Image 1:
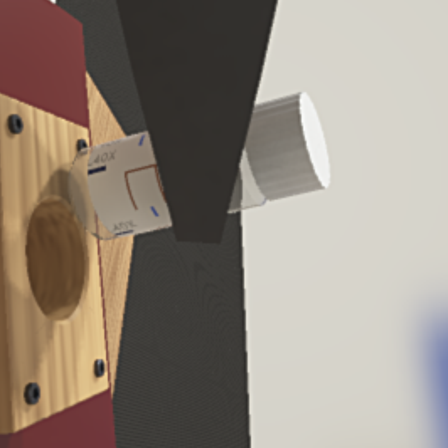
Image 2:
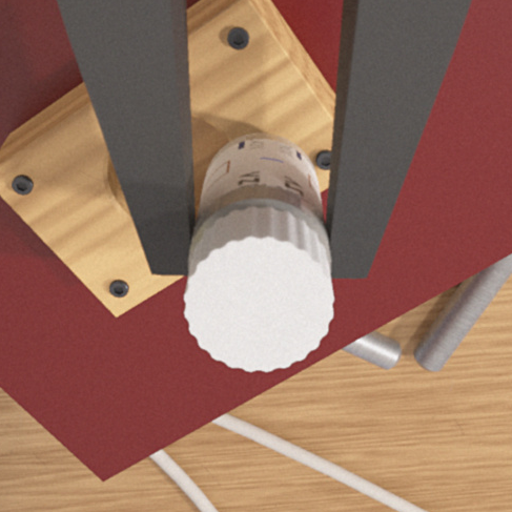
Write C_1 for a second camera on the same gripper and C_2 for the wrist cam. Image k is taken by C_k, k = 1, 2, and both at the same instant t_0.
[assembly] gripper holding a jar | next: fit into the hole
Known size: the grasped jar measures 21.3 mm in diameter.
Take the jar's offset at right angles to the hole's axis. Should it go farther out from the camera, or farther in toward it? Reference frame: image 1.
Farther in toward the camera, 11.0 mm.
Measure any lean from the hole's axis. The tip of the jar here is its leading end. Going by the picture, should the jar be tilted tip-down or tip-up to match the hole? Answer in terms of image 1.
tip-up
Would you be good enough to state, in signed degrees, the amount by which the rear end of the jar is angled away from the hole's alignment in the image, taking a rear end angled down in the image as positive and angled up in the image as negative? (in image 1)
-5°
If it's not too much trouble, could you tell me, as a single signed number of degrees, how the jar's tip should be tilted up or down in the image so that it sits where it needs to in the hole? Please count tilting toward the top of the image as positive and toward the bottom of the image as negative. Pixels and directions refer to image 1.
+5°
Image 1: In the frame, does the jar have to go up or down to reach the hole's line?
It has to go down in the frame.
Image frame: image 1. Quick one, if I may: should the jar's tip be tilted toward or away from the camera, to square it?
Toward
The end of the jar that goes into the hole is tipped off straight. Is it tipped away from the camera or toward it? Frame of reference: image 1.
away
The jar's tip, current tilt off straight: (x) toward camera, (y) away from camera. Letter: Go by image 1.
y
